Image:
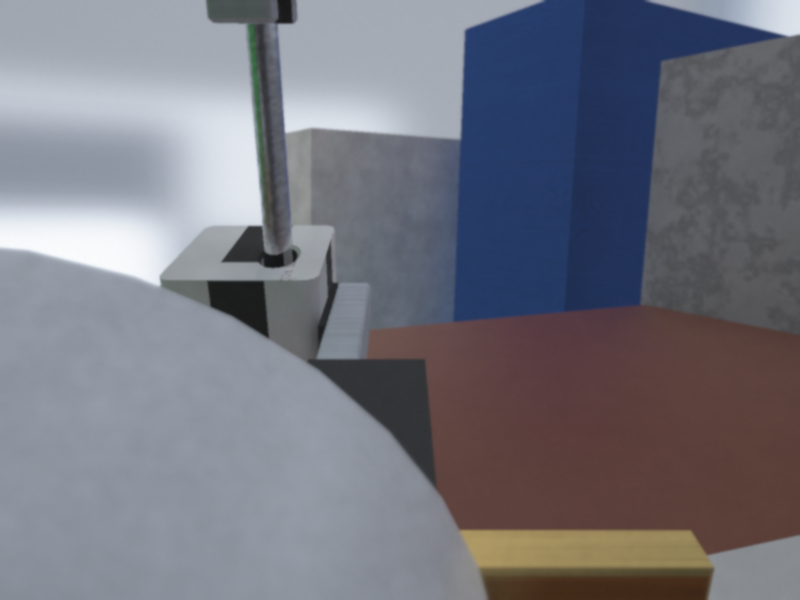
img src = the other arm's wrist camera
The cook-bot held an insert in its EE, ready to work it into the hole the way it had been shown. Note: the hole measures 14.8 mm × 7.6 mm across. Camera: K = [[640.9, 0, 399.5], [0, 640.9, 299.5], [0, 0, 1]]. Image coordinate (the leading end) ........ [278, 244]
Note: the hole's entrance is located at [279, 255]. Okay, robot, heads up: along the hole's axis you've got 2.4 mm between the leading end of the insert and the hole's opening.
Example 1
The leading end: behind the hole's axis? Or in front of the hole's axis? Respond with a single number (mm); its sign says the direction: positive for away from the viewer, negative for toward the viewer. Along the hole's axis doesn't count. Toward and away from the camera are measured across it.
0.0

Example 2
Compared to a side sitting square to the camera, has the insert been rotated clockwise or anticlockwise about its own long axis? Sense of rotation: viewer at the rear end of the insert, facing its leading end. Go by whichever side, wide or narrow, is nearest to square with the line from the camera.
Clockwise

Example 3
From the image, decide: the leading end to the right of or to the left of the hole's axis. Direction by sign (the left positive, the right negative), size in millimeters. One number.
0.0

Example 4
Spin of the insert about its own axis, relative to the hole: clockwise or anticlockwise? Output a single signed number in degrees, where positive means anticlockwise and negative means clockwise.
0

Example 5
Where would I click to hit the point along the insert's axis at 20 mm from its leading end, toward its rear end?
[271, 152]

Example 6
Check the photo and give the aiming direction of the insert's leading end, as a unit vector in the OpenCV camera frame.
[0.00, 0.92, 0.39]

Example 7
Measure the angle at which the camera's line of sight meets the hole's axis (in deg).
71

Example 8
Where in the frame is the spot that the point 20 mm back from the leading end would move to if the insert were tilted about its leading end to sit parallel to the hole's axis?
[271, 152]

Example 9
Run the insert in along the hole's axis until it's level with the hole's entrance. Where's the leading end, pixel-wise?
[279, 255]

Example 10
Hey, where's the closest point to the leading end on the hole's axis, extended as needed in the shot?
[278, 244]

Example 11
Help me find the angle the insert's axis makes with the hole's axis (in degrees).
0
